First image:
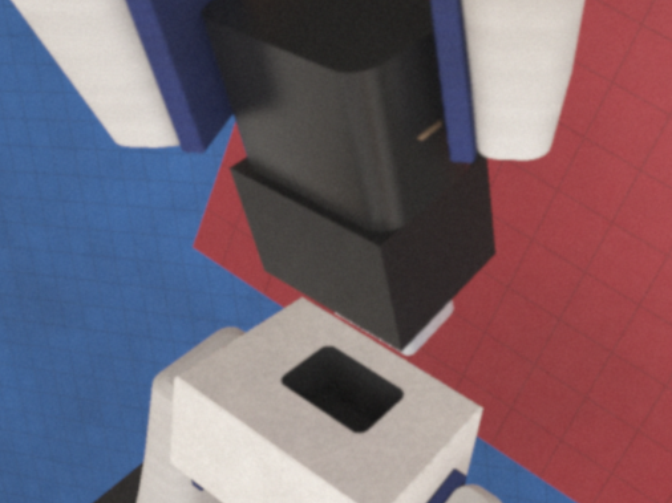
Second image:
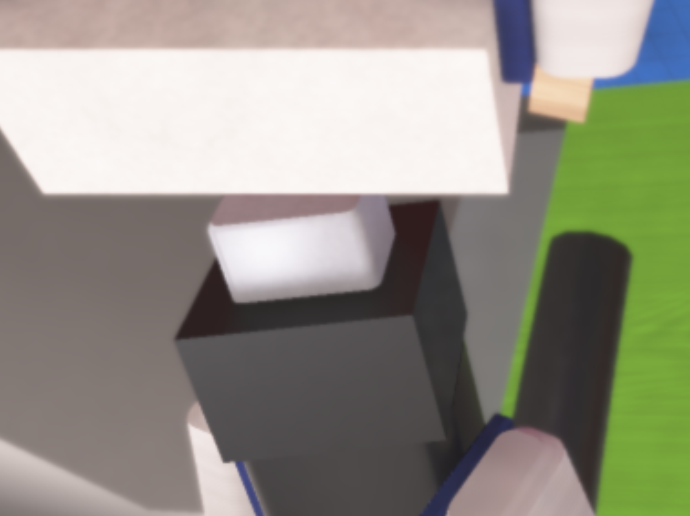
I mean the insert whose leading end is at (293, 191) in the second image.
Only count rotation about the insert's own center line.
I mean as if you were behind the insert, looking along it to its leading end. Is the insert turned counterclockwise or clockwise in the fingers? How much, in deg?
clockwise, 28.7 degrees

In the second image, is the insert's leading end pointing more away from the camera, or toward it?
toward

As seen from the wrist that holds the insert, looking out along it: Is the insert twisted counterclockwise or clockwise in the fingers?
clockwise
